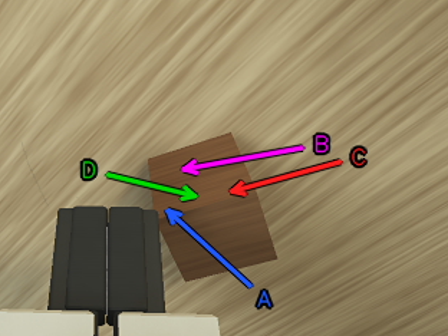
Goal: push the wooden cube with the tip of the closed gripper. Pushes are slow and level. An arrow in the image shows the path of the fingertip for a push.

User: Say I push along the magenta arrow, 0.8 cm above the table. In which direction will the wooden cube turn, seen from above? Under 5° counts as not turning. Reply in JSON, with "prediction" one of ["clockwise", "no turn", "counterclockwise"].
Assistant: {"prediction": "counterclockwise"}
